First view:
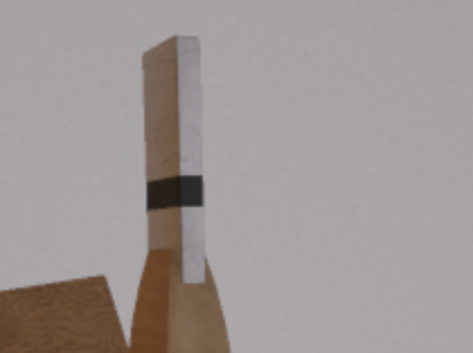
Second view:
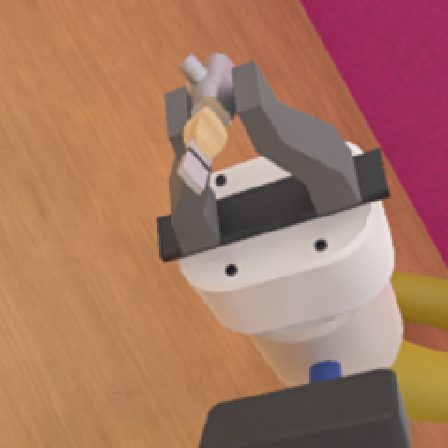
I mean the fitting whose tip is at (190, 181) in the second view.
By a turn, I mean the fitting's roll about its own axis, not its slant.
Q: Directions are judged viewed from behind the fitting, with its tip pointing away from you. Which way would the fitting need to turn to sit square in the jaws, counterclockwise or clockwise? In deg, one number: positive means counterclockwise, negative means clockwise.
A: 22
